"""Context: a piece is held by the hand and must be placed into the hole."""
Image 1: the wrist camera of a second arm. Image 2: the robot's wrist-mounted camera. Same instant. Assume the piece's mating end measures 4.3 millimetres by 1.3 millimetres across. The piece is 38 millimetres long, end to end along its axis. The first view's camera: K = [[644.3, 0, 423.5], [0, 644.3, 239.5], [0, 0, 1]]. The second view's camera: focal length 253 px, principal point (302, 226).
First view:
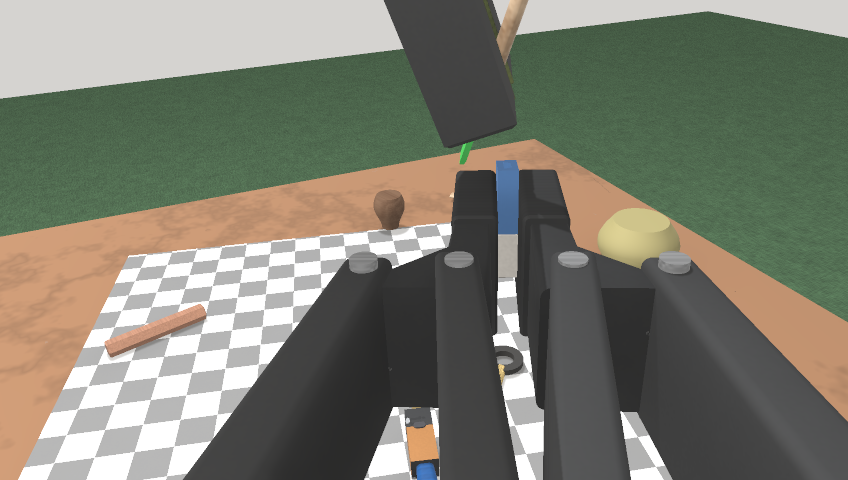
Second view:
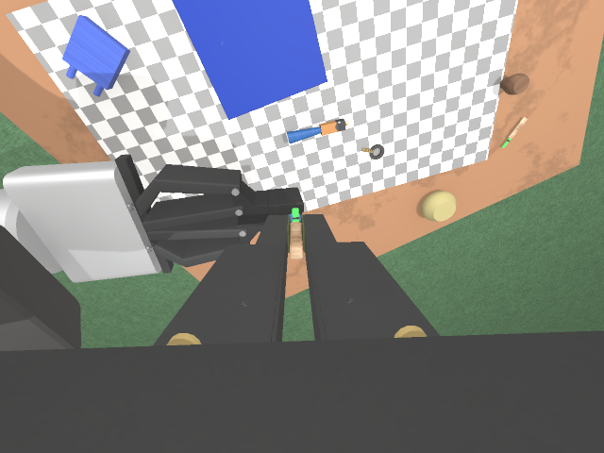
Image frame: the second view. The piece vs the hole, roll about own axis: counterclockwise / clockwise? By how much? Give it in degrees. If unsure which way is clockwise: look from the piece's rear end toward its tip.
0°
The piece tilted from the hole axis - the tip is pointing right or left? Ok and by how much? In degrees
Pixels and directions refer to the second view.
Right, 16°
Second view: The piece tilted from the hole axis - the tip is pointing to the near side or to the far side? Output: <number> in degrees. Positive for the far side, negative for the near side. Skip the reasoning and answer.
-15
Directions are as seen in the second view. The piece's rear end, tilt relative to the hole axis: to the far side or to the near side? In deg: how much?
Far side, 15°
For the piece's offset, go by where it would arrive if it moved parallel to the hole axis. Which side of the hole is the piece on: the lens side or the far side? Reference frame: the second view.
the lens side
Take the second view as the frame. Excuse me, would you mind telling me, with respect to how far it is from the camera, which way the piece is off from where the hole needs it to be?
Too near the camera
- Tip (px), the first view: (461, 161)
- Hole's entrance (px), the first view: (507, 165)
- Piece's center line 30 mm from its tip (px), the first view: (512, 19)
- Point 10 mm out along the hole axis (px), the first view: (507, 116)
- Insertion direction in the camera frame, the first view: [0.04, 0.92, 0.39]
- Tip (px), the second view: (295, 208)
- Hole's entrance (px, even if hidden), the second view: (295, 219)
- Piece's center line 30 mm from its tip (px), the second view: (296, 245)
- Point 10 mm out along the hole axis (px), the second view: (298, 226)
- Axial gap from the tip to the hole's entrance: 0.10 cm
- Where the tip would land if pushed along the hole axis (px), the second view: (295, 207)
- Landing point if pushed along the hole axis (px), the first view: (461, 166)
